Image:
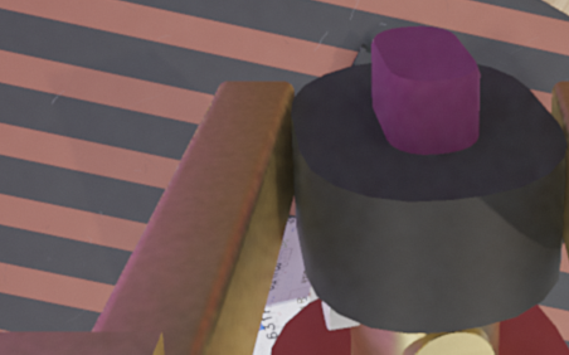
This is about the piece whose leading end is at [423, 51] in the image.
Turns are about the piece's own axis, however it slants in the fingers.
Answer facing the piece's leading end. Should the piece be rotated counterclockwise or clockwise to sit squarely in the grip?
Clockwise

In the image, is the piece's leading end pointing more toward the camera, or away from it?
Toward
